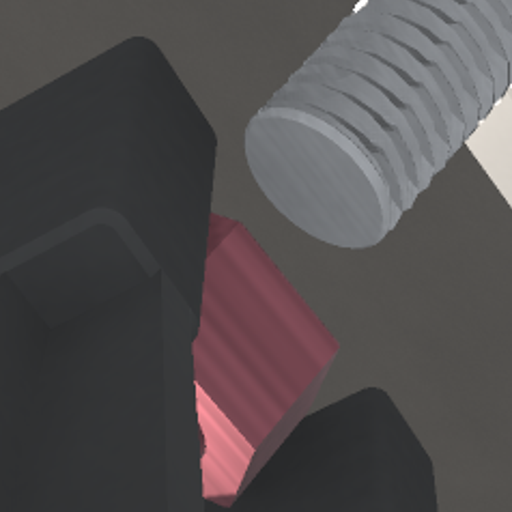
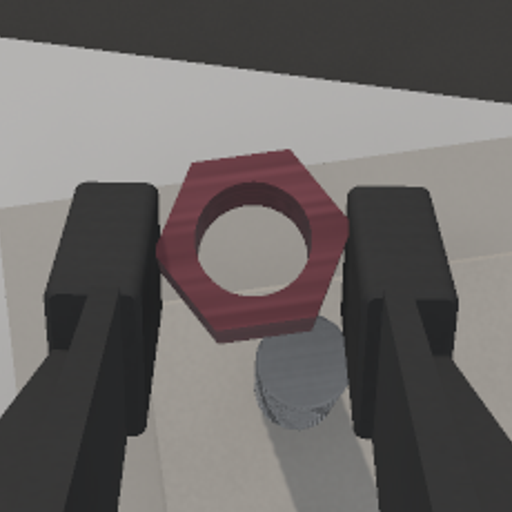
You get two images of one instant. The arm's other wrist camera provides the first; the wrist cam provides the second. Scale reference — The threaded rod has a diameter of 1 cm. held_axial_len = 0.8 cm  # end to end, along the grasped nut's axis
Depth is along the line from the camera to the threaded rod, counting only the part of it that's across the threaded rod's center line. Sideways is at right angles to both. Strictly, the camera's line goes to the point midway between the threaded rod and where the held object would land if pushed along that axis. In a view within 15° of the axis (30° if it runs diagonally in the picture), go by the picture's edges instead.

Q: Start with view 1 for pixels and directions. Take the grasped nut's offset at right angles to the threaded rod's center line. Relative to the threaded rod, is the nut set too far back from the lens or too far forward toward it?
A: Too far back from the lens, 11 mm.
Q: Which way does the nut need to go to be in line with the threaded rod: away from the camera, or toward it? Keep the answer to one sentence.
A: It needs to go toward the camera.
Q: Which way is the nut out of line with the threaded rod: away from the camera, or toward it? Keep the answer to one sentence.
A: It is out of line away from the camera.
